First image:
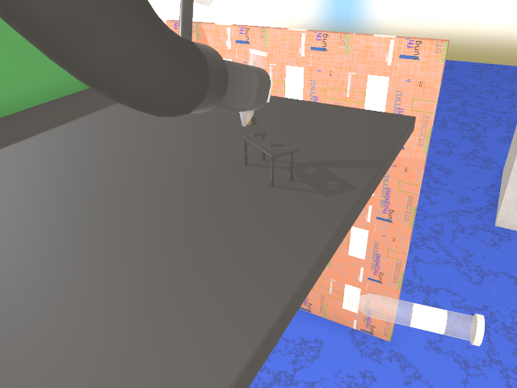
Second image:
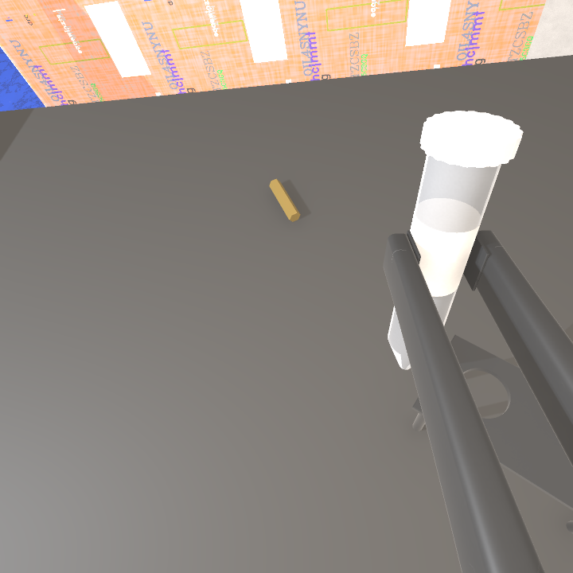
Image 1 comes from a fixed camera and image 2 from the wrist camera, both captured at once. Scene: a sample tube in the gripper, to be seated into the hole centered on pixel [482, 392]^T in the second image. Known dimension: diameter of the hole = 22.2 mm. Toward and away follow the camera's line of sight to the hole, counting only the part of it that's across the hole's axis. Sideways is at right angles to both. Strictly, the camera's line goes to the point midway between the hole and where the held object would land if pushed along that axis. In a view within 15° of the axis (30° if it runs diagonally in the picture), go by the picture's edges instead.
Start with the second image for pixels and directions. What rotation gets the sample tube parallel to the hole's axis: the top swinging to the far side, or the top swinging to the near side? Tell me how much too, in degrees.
Near side, 17.2 deg
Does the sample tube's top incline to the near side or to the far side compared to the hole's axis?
Far side
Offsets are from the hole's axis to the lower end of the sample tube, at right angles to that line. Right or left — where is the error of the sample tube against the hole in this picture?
Left
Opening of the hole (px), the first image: (260, 136)
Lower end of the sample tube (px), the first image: (243, 126)
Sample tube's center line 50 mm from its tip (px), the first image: (250, 91)
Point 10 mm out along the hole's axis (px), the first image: (260, 129)
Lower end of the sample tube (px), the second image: (404, 365)
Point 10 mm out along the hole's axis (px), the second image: (488, 385)
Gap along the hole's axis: 7 mm
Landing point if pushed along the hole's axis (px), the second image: (403, 370)
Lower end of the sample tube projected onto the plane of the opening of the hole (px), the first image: (244, 130)
